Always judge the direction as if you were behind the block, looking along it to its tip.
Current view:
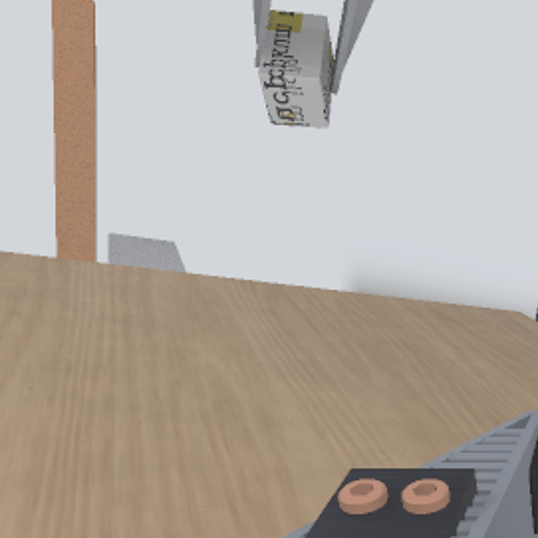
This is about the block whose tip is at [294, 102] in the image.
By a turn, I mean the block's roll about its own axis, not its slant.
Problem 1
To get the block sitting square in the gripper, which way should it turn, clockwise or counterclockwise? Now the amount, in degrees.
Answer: counterclockwise, 18 deg
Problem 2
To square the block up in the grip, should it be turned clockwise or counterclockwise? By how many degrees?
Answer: counterclockwise, 18 deg
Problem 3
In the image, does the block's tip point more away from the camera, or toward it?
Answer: toward
